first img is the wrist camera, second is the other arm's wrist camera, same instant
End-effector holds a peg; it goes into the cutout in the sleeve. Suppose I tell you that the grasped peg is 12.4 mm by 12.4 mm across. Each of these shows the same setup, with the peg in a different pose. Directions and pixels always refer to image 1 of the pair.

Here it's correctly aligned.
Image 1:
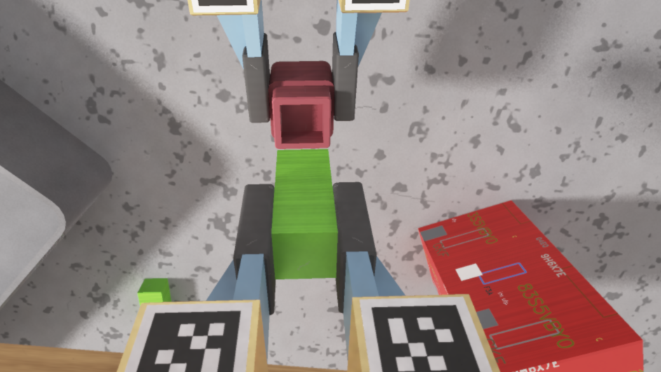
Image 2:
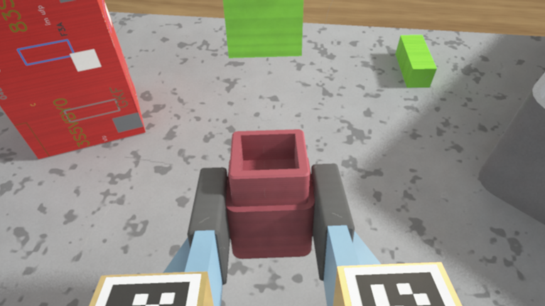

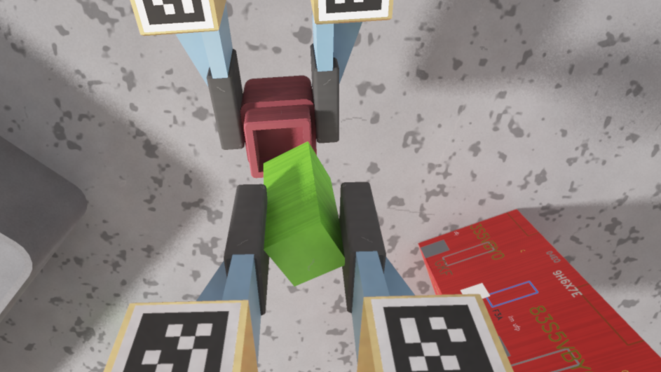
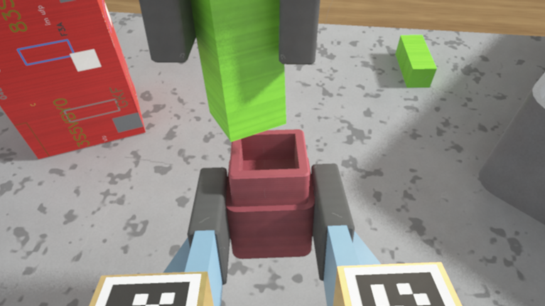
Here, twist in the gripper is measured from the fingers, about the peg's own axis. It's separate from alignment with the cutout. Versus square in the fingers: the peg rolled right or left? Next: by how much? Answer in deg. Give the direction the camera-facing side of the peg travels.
left, 27.0°
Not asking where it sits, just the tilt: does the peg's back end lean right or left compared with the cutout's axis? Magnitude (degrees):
right, 1.7°
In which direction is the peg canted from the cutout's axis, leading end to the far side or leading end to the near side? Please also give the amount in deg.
far side, 0.1°
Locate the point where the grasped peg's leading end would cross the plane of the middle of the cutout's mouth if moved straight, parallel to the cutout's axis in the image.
[296, 155]

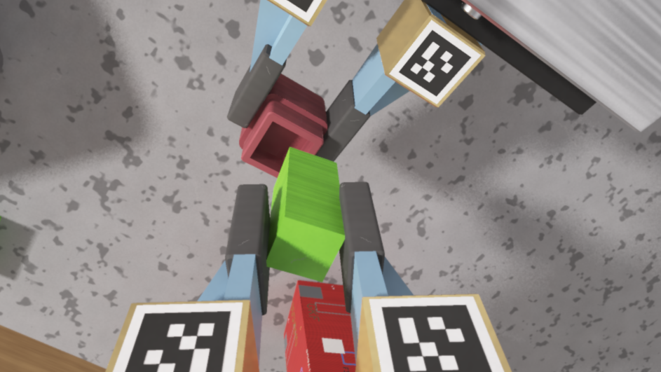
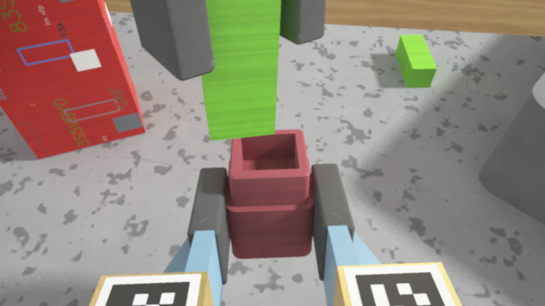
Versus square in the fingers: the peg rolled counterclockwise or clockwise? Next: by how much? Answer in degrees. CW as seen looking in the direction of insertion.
clockwise, 21.5°
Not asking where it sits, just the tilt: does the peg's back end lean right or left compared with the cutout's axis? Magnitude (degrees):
left, 0.9°
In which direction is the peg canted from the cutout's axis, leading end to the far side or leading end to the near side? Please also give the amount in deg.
far side, 4.3°
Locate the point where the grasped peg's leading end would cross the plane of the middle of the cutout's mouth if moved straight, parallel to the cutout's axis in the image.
[304, 155]

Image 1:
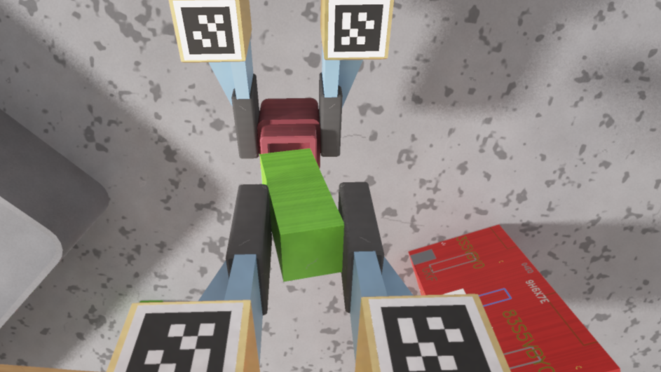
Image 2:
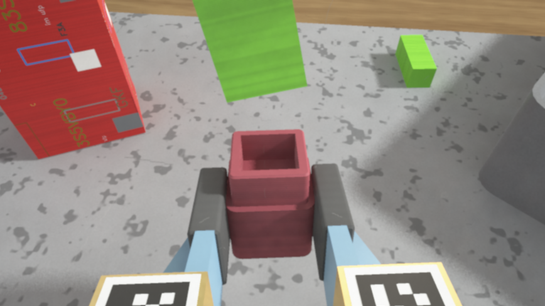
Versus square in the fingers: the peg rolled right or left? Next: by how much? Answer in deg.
0.0°
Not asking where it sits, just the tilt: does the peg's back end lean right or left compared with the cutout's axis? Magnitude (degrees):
right, 11.0°
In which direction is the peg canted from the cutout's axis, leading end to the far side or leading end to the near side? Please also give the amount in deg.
far side, 0.6°
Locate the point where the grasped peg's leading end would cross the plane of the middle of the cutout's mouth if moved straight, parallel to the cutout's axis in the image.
[287, 129]

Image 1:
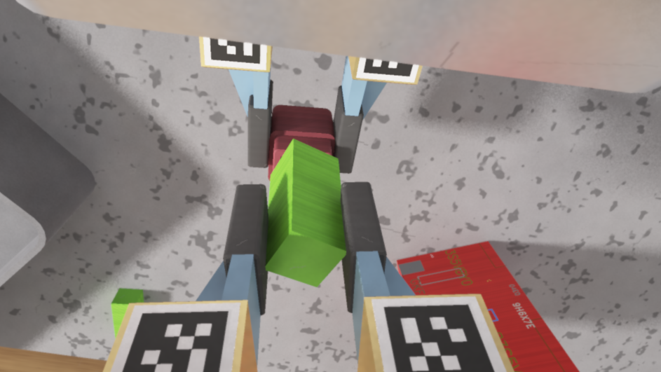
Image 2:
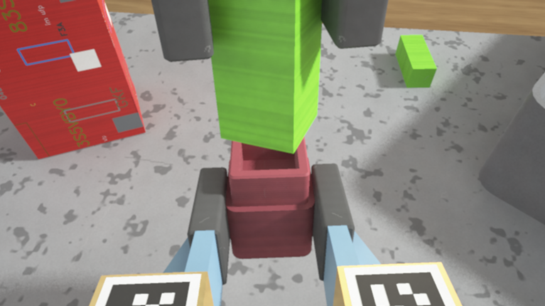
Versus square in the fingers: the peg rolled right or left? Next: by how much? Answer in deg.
right, 29.4°
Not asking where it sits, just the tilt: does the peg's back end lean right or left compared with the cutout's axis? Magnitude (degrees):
left, 0.3°
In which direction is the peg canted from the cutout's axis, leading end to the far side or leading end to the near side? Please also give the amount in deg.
near side, 2.8°
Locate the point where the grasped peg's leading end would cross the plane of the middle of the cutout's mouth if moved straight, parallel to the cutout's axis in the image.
[303, 133]
